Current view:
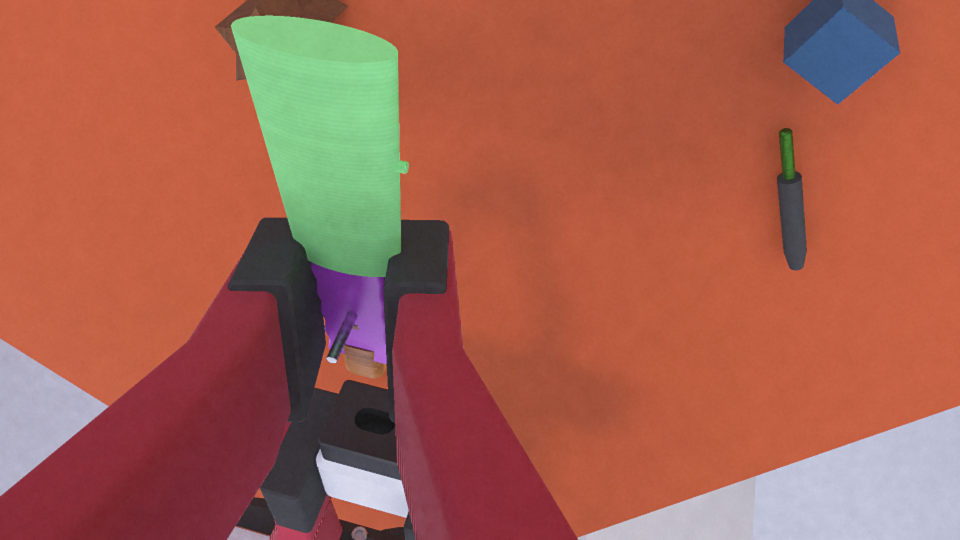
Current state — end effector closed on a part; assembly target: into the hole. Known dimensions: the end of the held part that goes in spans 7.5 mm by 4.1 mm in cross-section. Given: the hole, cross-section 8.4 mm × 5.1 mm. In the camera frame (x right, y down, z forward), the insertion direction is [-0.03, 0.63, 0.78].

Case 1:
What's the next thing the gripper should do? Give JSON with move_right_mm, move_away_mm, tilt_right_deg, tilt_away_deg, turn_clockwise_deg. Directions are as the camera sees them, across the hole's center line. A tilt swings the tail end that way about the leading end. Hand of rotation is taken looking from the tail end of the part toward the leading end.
{"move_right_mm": 0.0, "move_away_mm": 0.3, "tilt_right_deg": 0, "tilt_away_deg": 0, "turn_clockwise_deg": 0}

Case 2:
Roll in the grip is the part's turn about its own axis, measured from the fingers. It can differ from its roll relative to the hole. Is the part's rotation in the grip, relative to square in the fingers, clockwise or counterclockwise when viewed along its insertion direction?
Clockwise

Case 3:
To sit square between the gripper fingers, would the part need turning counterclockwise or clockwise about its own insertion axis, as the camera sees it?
Counterclockwise
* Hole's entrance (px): (375, 420)
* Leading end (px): (366, 366)
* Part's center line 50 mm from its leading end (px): (333, 162)
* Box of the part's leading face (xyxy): [345, 354, 386, 378]
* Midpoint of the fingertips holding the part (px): (358, 286)
